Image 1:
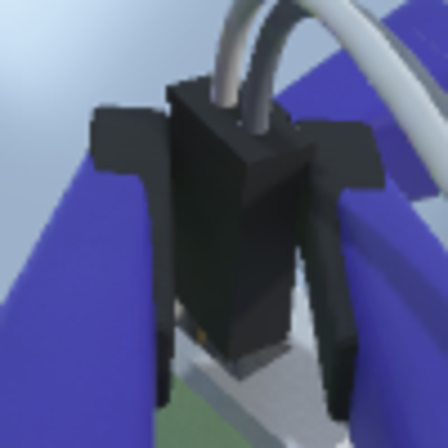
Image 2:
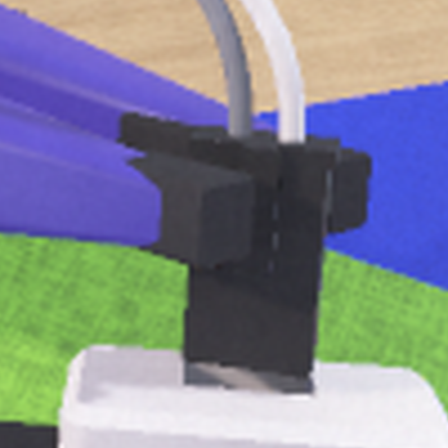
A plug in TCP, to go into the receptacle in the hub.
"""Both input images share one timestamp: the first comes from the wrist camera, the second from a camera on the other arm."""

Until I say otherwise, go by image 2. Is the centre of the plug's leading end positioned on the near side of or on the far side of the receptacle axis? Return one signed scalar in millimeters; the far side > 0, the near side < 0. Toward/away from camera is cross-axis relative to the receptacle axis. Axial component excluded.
0.0
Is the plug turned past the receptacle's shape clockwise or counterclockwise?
clockwise
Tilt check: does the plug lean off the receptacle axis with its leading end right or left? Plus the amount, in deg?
0°
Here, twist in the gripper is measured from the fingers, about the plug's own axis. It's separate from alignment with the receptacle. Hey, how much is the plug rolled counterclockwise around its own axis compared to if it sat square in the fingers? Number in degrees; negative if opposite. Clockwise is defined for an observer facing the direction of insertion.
30
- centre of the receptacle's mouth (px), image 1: (220, 325)
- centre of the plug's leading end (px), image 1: (222, 309)
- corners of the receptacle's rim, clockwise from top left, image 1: (150, 303), (202, 274), (293, 348), (239, 382)
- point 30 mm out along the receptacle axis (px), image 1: (238, 105)
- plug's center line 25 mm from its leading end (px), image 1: (237, 126)
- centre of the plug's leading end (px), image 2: (249, 358)
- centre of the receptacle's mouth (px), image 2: (248, 376)
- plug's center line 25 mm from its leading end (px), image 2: (265, 152)
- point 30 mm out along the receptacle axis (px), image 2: (267, 129)
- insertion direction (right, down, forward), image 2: [-0.05, 0.99, 0.15]
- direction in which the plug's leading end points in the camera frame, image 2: [-0.05, 0.99, 0.15]
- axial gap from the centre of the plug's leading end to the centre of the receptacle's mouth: 2.3 mm
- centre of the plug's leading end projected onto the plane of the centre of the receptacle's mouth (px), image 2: (248, 376)
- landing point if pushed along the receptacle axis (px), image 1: (220, 325)
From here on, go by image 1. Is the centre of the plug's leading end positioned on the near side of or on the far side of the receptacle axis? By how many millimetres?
0.0 mm
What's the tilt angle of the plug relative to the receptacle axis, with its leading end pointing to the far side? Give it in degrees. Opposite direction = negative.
0
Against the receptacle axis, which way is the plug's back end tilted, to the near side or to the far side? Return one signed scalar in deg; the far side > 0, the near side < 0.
0
